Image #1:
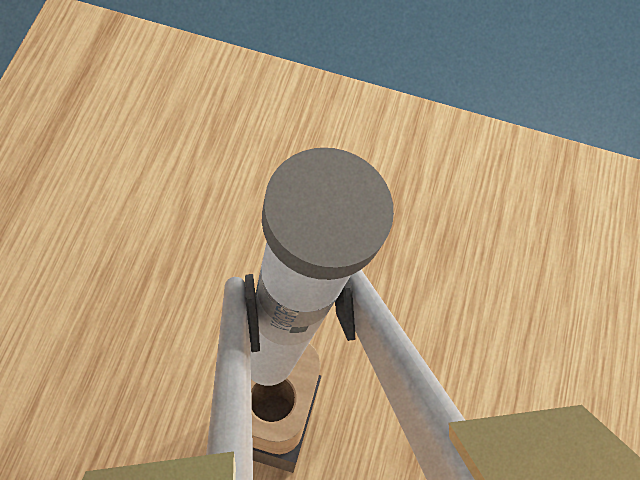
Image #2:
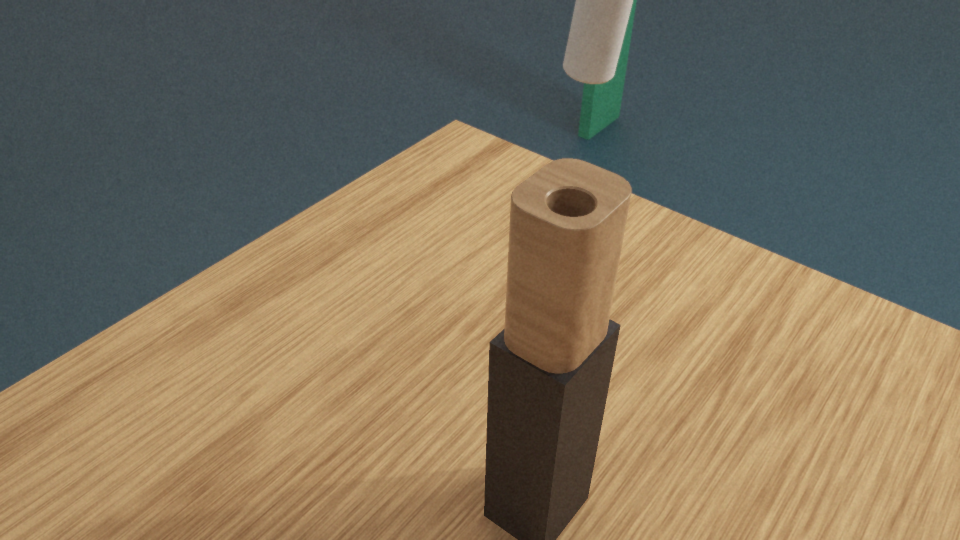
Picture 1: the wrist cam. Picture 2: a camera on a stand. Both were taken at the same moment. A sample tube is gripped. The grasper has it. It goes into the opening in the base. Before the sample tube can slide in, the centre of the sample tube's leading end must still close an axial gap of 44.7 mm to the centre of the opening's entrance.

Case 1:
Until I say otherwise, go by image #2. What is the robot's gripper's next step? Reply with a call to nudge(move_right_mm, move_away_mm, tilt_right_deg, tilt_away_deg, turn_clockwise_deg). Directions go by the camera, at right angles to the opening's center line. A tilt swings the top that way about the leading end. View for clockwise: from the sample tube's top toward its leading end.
nudge(-0.8, -5.4, -6, 1, 0)

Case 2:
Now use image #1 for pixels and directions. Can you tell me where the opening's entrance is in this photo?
[272, 398]

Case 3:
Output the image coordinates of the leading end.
[268, 359]

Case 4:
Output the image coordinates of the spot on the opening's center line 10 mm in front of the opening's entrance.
[271, 394]

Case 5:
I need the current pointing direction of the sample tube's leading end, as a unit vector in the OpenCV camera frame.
[-0.16, 0.36, 0.92]

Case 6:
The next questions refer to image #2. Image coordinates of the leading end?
[587, 72]

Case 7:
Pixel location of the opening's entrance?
[570, 201]

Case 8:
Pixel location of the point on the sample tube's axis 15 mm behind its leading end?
[598, 26]

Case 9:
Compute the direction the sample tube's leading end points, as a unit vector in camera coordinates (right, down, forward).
[-0.11, 0.73, 0.67]

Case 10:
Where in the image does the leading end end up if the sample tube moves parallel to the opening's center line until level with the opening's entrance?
[574, 192]

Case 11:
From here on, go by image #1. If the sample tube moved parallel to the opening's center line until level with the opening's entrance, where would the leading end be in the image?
[271, 383]
